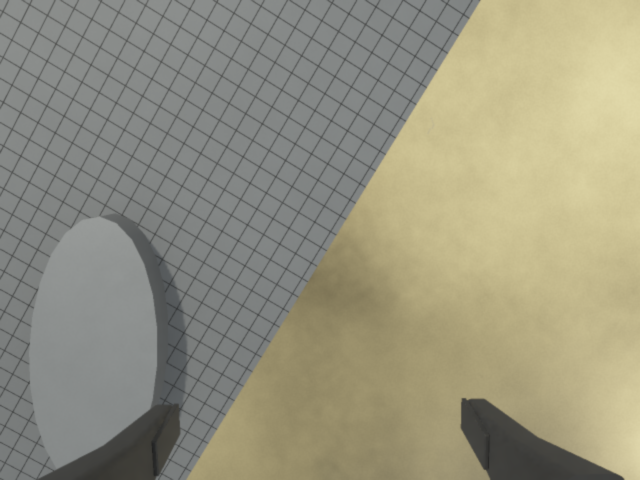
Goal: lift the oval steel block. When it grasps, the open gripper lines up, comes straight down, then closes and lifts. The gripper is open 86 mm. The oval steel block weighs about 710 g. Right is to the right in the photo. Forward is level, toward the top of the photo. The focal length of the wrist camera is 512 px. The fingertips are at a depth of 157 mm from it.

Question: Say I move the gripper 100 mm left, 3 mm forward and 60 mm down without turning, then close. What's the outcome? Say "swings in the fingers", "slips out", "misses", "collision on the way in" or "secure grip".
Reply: misses

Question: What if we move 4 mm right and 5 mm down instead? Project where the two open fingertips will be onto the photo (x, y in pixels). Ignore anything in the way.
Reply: (195, 411) and (468, 405)

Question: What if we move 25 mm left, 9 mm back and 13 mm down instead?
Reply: (116, 424) and (374, 419)

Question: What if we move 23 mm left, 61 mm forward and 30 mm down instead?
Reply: (127, 210) and (376, 206)

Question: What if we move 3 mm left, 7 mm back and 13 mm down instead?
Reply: (181, 419) and (438, 414)
